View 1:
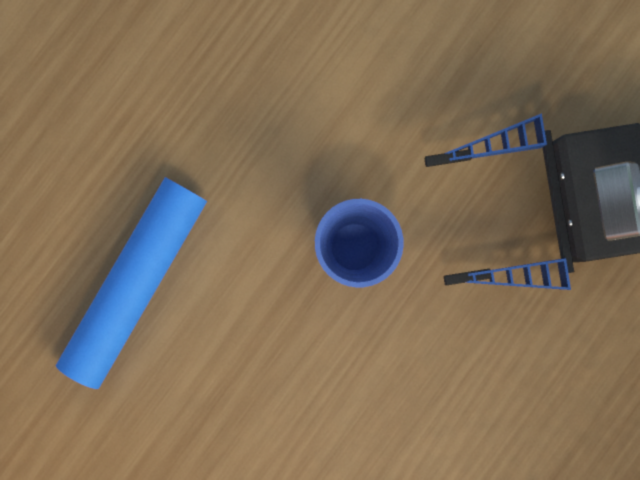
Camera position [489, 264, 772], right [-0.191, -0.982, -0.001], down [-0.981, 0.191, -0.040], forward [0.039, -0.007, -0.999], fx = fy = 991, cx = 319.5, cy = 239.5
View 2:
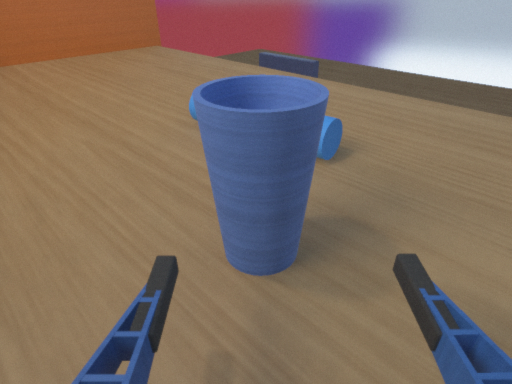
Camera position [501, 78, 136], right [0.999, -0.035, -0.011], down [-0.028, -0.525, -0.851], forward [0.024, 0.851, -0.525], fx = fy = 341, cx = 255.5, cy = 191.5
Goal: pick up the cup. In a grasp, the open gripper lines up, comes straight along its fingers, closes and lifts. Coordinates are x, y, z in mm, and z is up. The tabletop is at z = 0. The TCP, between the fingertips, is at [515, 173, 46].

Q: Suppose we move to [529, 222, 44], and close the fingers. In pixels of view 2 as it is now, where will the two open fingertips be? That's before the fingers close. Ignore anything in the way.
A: [223, 196] and [385, 194]

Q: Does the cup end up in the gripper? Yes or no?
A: No

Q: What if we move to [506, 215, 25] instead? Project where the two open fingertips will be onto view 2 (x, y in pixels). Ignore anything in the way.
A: [179, 236] and [337, 234]

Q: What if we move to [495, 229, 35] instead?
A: [160, 206] and [312, 204]
